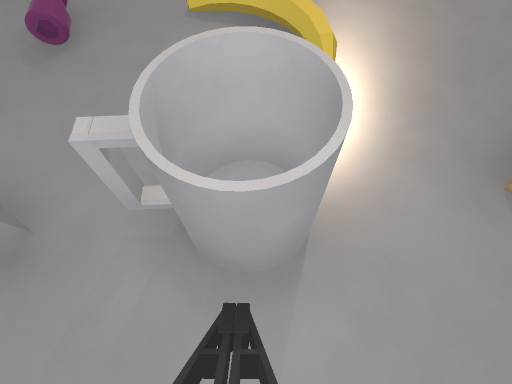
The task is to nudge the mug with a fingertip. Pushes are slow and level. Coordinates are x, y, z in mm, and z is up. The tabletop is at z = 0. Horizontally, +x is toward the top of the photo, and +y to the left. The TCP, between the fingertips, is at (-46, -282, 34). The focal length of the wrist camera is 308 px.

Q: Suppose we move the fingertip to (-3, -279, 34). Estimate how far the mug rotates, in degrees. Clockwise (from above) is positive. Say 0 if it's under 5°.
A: 0
